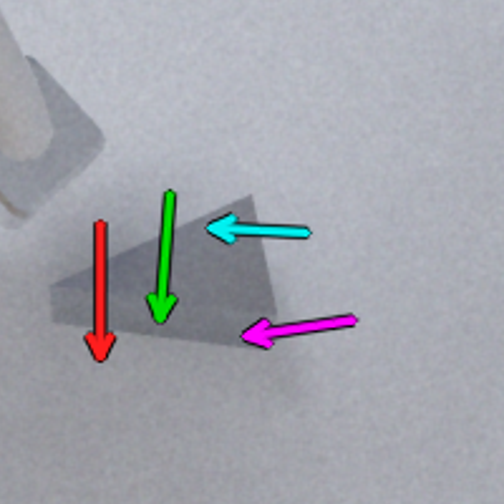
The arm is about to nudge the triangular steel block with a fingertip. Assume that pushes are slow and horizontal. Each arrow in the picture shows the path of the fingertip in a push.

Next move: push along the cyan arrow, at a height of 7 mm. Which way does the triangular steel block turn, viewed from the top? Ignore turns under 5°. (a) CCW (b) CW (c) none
a
